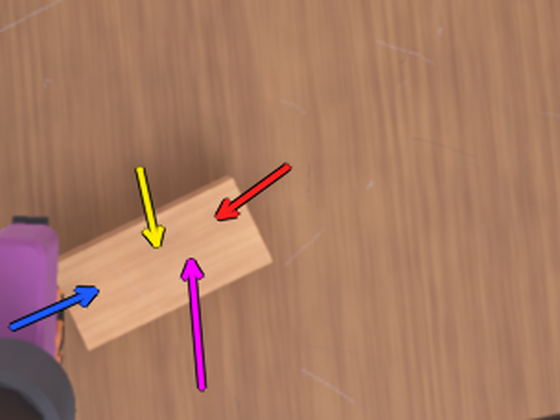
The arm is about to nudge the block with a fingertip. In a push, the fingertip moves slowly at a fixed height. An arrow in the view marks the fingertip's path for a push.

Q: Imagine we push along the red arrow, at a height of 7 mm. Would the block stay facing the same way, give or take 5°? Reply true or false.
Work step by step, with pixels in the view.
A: The push goes from [287, 167] to [219, 216].
In the view, it goes mostly left.
The center of mass is at [160, 259].
The push's line passes through the center of mass.
Pushing left, through the center of mass, slides it with almost no turn.
Answer: true
